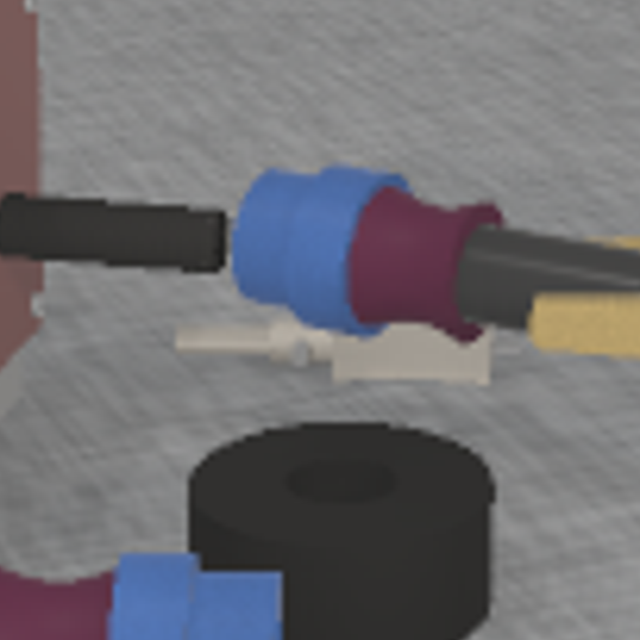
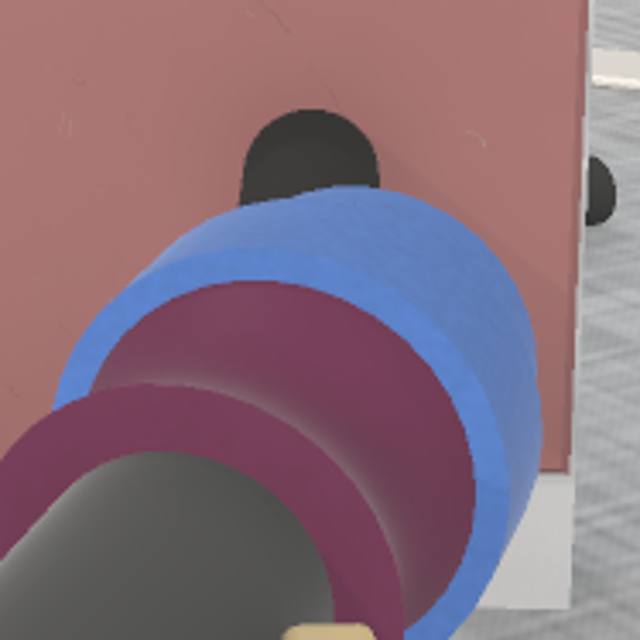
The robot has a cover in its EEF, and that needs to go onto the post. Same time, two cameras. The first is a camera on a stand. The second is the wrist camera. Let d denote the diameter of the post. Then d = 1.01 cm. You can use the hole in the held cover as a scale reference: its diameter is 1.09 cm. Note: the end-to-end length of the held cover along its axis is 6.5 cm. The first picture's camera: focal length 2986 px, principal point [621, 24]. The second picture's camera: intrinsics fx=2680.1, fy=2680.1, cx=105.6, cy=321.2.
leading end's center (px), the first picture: [263, 235]
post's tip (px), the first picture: [222, 242]
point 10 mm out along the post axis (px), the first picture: [286, 247]
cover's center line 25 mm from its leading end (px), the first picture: [409, 261]
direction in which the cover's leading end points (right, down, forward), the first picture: [-0.92, -0.13, 0.36]
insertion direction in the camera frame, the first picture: [-0.99, -0.07, 0.12]
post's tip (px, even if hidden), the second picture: [303, 326]
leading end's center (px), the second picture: [364, 353]
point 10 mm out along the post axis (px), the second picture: [300, 382]
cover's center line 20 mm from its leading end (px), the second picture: [273, 474]
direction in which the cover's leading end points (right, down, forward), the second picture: [0.33, -0.32, 0.89]
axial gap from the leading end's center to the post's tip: 5.6 mm
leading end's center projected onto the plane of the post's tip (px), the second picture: [363, 323]
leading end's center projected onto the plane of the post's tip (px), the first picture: [228, 232]
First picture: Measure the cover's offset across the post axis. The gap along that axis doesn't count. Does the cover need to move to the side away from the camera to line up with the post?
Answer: No
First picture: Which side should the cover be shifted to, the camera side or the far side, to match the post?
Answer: The camera side, 3.4 mm.
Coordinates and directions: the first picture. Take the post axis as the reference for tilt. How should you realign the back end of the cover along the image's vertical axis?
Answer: Tilt it up
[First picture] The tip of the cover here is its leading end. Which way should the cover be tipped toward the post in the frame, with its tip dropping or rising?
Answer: dropping
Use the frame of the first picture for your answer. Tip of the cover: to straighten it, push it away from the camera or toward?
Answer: Toward
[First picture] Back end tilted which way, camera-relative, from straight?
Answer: Toward the camera.
